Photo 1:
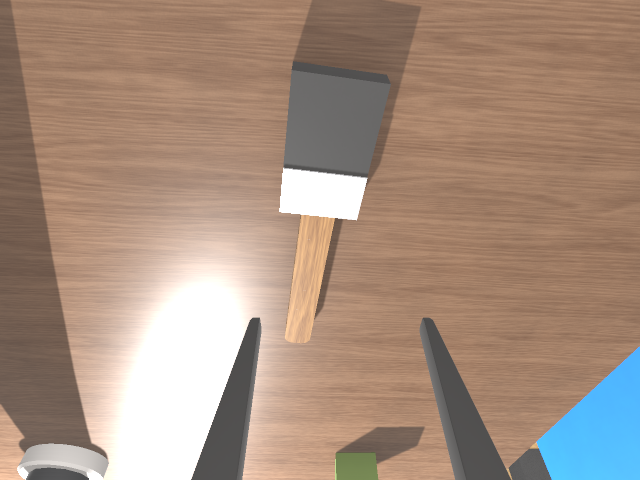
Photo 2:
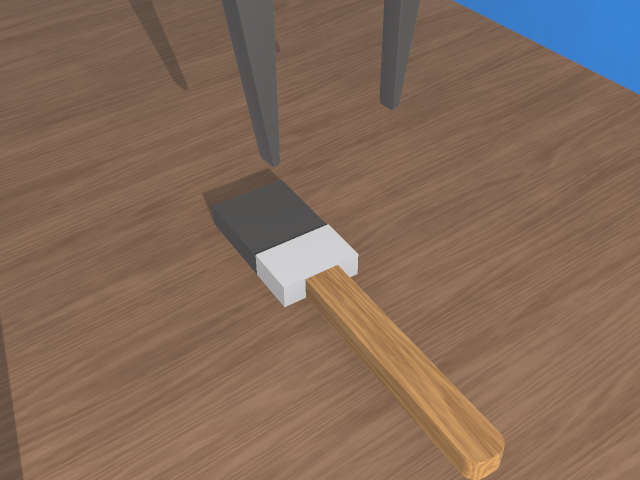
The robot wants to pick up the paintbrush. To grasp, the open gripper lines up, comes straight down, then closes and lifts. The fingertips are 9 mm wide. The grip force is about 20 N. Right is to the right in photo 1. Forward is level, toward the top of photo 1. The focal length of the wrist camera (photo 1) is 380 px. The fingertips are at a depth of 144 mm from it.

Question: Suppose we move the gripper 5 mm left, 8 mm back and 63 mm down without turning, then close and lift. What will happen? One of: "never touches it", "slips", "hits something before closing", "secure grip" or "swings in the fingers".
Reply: never touches it
